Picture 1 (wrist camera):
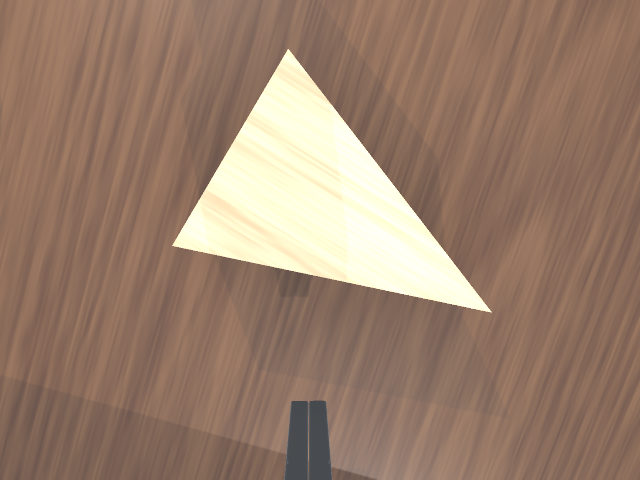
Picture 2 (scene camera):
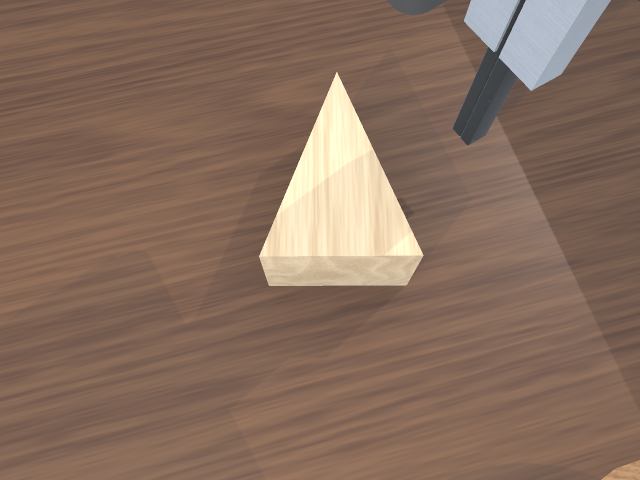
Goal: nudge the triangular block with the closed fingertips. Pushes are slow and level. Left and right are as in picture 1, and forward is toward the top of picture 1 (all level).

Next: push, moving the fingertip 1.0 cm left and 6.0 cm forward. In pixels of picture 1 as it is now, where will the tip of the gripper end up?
(268, 198)

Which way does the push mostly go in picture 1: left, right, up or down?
up

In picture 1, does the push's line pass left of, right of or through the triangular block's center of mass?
Left of it

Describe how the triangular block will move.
It slides, and turns clockwise by about 25° (seen from above).

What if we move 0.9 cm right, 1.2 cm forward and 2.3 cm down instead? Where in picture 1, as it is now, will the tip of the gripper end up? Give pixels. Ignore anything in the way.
(336, 343)

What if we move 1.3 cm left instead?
(260, 416)

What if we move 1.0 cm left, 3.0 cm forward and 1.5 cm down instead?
(274, 295)
